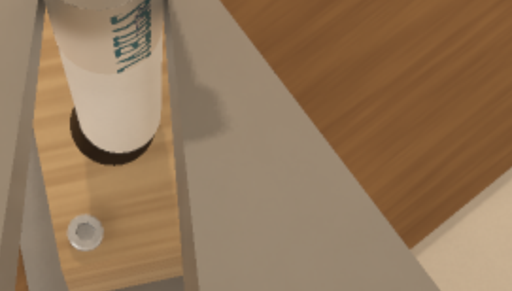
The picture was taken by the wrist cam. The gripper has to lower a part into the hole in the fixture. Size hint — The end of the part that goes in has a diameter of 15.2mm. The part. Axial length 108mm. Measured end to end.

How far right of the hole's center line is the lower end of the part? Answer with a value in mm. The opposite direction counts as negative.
1

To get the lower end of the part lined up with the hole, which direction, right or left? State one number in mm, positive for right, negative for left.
-1

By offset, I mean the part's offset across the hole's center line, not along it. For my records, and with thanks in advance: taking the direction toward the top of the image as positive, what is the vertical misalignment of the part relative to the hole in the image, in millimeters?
+1 mm

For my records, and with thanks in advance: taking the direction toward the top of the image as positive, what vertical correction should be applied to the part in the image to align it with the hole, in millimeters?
-1 mm

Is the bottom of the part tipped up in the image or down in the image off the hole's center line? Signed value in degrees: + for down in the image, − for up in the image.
-1

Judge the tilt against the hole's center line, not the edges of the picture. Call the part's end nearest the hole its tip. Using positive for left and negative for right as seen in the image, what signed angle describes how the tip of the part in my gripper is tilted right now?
-2°

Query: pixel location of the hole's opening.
(112, 123)

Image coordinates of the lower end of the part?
(119, 113)

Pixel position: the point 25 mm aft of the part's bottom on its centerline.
(114, 76)

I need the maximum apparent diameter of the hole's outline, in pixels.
86

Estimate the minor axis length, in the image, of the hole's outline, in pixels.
83

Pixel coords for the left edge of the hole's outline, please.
(69, 123)

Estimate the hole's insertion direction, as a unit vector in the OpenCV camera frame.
[0.04, 0.31, 0.95]

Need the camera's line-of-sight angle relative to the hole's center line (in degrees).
15

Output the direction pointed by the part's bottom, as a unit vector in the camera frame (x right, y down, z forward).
[0.08, 0.29, 0.95]

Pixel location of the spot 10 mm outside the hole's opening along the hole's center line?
(112, 109)

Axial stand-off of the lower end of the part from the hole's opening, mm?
Hard to tell when looking along the axis: about 0 to 10 mm. A look from the side would help.

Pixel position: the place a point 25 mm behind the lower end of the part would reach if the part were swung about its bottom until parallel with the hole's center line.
(120, 72)

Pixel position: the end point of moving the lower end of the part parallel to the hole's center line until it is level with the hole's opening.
(119, 116)

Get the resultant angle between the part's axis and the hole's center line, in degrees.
2
